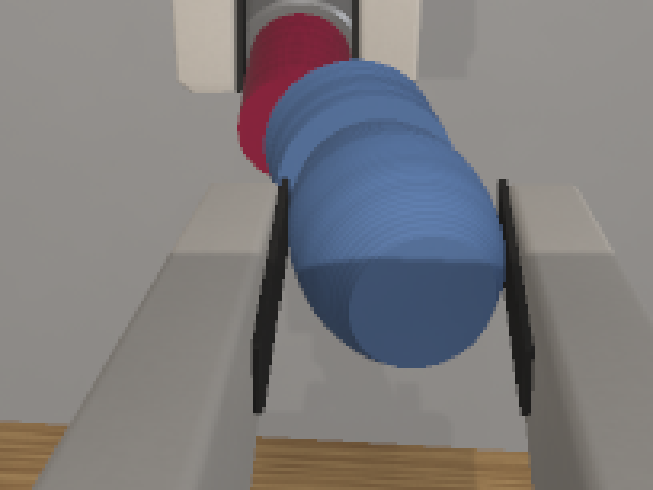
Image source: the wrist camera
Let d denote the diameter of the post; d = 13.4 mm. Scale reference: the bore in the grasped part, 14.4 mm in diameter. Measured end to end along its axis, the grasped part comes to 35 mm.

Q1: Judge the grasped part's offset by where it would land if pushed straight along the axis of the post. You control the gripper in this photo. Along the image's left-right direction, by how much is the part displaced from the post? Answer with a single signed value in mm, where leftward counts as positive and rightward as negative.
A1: -6.3 mm
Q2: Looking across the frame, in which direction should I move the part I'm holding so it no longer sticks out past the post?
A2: To the left.
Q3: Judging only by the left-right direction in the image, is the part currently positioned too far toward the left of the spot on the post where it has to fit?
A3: No
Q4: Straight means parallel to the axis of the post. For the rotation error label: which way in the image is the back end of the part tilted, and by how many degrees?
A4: Right, 11°
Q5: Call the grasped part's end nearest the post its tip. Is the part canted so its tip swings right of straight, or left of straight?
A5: Left
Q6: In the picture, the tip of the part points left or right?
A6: left
